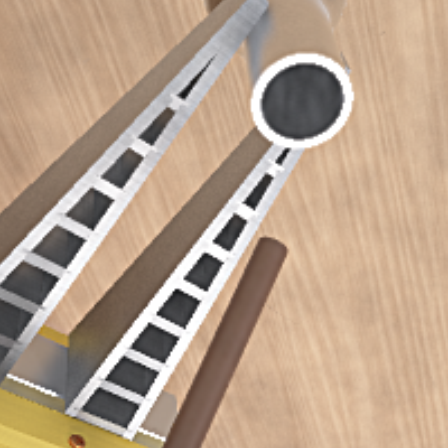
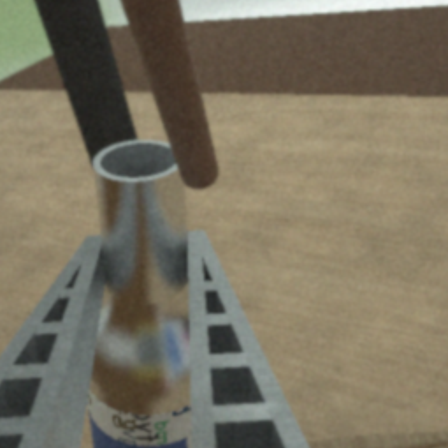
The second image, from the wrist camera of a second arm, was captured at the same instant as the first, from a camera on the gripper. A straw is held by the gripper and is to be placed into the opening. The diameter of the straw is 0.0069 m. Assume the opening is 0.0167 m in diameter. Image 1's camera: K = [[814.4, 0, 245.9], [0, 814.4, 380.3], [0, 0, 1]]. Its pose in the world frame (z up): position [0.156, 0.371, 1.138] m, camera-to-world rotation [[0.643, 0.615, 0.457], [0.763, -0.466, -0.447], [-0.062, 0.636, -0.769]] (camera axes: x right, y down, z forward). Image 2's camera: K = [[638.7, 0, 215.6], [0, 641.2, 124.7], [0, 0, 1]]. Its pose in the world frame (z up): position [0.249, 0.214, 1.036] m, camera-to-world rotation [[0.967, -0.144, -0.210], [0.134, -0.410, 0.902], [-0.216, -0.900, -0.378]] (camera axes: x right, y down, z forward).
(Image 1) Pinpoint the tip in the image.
(273,246)

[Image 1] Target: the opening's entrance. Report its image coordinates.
(302,103)

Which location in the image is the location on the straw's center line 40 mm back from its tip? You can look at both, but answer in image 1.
(197,412)

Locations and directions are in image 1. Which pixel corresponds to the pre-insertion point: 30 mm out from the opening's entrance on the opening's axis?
(323,193)

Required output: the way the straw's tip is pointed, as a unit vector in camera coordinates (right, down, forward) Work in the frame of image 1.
[0.38, -0.87, 0.32]

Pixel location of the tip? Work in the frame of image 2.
(199,171)

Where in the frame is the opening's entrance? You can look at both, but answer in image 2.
(139,159)

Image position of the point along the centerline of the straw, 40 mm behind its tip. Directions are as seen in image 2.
(155,17)

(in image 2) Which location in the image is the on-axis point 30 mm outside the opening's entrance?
(129,23)

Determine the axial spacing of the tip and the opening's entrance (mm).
9.6 mm

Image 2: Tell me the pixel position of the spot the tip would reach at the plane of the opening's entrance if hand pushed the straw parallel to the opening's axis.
(201,218)

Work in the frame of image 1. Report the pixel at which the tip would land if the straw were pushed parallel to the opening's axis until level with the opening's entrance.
(268,219)

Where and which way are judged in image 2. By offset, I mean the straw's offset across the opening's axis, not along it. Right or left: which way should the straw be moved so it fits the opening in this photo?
left

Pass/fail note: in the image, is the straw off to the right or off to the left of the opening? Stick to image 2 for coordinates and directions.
Off to the right

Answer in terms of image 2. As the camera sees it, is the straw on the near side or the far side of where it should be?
the near side

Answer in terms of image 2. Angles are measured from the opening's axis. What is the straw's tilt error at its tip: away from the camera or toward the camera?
The tip is off by 33° away from the camera.

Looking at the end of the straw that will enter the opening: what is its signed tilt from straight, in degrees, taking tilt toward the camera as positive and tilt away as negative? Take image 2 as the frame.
-33°

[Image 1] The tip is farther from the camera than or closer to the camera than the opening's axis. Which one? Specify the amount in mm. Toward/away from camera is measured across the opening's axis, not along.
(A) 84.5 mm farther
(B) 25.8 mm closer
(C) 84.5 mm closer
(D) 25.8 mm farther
D

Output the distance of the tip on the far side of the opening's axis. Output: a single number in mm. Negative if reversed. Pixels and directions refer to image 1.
25.8
